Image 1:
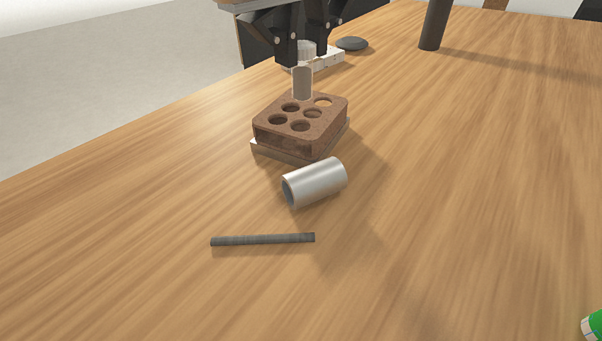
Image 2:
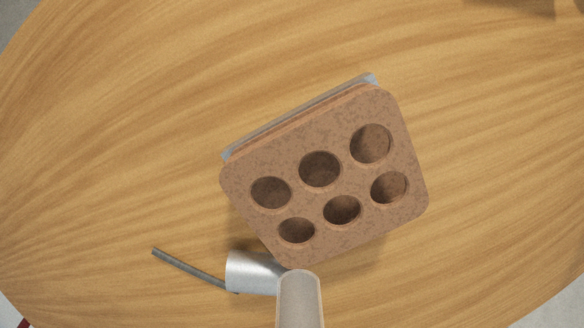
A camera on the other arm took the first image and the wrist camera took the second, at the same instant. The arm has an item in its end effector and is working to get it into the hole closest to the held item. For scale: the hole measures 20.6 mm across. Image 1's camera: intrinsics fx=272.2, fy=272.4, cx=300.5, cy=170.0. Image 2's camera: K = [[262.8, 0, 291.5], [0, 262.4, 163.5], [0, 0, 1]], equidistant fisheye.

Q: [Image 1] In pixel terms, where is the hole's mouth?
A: (300, 125)
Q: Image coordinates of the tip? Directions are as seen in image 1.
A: (302, 97)
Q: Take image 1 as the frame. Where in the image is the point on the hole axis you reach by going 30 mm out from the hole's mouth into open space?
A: (299, 98)
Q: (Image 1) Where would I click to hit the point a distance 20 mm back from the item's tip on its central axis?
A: (302, 77)
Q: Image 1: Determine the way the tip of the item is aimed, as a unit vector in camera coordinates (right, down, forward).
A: [0.01, 0.73, 0.68]
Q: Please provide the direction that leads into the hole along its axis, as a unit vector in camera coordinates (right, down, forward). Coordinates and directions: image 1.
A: [0.02, 0.73, 0.68]
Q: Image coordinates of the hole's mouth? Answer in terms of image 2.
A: (296, 233)
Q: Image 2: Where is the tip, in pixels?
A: (298, 281)
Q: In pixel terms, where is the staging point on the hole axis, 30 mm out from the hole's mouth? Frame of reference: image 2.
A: (297, 274)
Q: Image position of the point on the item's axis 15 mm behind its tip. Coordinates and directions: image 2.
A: (299, 307)
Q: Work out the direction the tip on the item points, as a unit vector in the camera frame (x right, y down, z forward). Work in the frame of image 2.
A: [0.00, -0.41, 0.91]
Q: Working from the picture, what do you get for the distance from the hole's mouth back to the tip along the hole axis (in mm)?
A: 32.0
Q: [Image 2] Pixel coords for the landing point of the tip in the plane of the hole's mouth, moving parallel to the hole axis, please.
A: (297, 238)
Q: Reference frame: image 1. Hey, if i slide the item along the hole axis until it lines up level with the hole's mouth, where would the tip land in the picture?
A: (302, 126)
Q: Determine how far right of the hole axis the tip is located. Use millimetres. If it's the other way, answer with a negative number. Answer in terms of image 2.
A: 0.6
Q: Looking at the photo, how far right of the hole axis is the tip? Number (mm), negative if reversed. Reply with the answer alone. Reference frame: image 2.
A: 0.6
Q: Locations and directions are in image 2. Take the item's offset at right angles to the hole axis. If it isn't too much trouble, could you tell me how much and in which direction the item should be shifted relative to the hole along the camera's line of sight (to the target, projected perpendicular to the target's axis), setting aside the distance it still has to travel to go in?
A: 3.0 mm toward the camera
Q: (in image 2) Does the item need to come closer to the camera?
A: Yes.
